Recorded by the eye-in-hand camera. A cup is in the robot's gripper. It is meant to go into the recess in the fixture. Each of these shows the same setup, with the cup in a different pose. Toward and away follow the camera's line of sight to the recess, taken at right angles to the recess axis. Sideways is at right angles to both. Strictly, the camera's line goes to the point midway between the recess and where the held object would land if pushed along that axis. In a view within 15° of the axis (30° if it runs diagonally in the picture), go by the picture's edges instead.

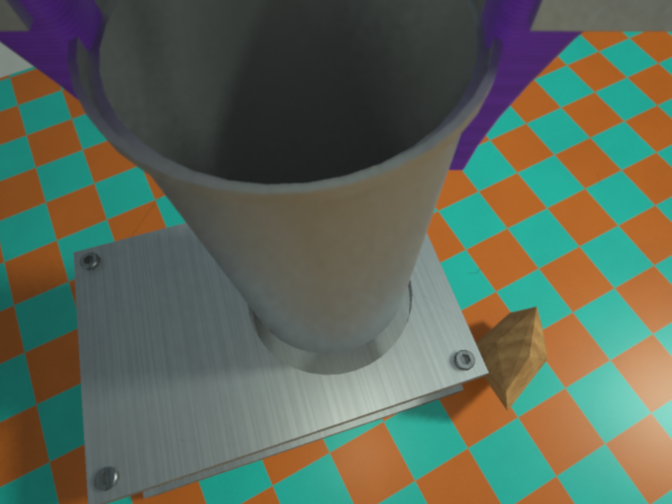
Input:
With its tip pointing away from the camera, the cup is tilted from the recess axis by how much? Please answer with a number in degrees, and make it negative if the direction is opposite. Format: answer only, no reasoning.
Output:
0.0

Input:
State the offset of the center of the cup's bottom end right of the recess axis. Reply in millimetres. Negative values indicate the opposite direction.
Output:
0.0

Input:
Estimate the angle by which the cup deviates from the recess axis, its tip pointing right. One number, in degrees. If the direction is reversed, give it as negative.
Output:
0.0

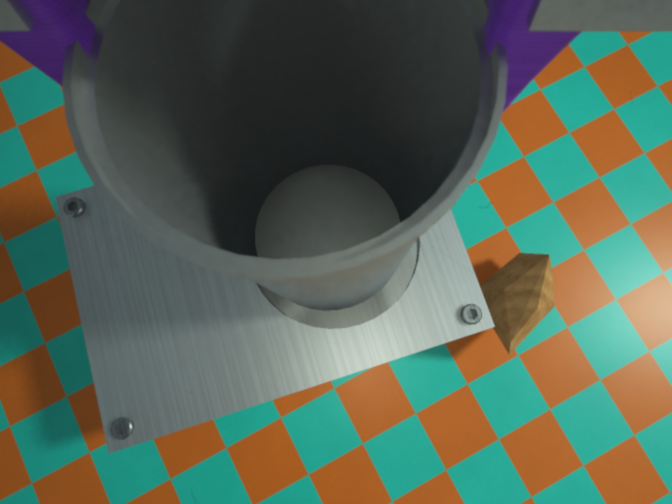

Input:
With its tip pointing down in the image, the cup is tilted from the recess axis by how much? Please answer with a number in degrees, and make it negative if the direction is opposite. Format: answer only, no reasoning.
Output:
0.0

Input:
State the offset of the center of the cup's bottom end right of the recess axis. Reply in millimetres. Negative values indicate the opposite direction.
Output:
-1.5

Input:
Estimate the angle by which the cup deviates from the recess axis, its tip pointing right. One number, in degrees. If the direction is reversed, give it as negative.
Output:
0.0

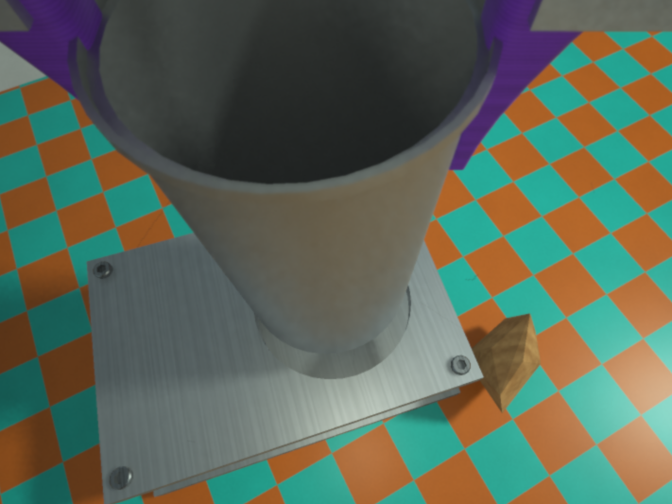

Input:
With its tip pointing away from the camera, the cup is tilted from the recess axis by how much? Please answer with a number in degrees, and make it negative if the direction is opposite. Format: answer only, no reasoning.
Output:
-0.1

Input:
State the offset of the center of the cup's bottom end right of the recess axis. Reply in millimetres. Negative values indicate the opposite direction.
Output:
-0.5

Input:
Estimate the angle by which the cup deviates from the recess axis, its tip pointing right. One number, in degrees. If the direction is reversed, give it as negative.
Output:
-0.1

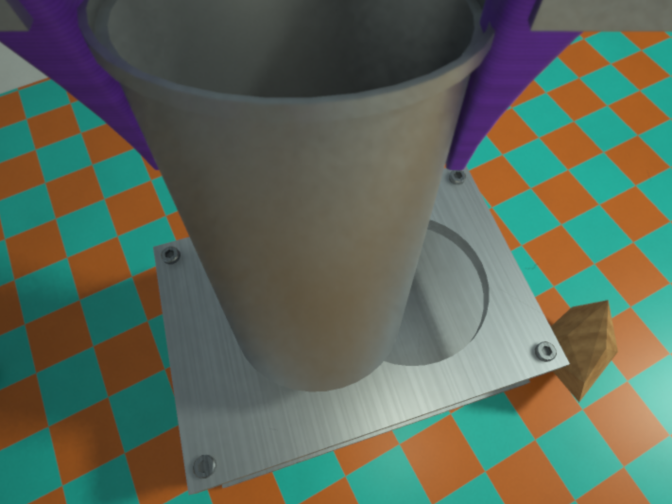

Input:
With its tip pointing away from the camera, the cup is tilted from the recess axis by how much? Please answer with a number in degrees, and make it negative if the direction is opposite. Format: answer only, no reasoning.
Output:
-12.7

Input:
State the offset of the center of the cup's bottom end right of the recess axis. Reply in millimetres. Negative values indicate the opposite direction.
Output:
-26.3

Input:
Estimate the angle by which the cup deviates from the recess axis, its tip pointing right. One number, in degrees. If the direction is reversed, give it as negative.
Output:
-1.0

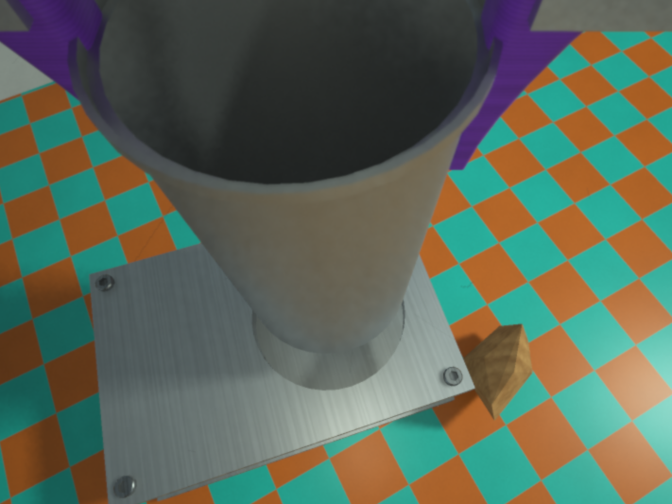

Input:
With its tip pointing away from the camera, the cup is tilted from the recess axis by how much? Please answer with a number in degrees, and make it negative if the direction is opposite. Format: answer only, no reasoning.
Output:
-1.1

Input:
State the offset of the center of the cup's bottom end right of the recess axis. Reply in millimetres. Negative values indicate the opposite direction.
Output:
+2.1

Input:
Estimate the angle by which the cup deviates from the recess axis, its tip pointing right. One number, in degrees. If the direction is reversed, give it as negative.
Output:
-0.8

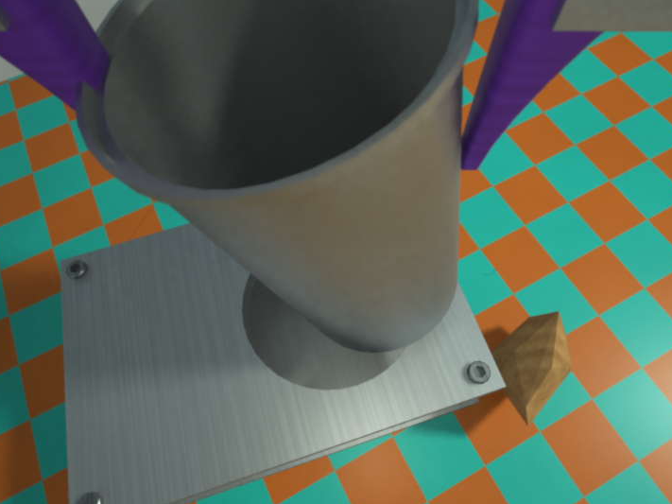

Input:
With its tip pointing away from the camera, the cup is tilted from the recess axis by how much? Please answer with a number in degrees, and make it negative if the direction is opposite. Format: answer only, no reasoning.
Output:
-1.4

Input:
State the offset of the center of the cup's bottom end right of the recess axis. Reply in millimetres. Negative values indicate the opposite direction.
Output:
+14.2

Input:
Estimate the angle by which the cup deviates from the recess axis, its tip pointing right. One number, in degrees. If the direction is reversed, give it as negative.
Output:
+10.2

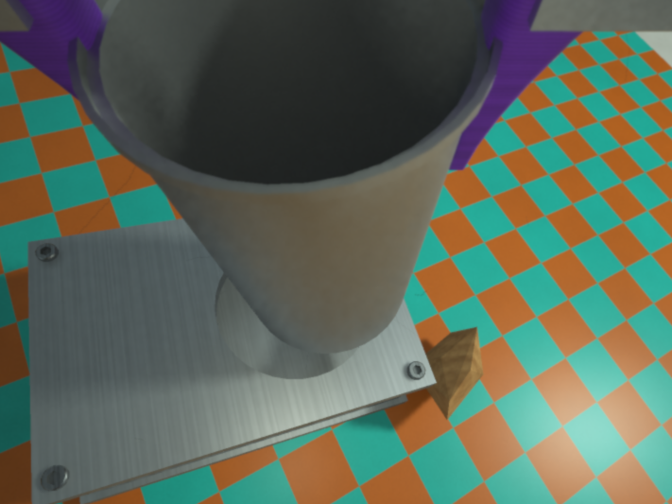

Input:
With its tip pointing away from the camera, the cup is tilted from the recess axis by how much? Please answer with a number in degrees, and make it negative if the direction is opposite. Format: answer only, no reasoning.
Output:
+4.8

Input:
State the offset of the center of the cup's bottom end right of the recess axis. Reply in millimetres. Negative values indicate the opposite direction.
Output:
+7.8

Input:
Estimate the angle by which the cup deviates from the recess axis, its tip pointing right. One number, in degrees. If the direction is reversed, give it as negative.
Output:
+10.1

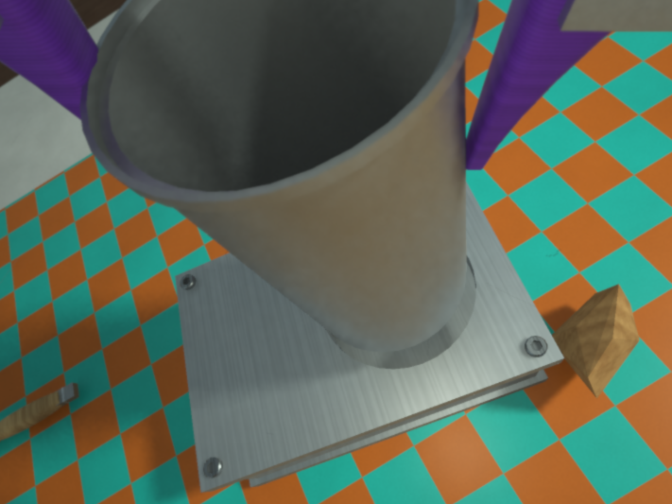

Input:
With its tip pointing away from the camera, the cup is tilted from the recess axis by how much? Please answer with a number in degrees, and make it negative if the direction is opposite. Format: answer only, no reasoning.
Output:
+0.3

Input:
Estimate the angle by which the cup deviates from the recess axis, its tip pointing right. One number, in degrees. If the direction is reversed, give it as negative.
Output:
-0.2
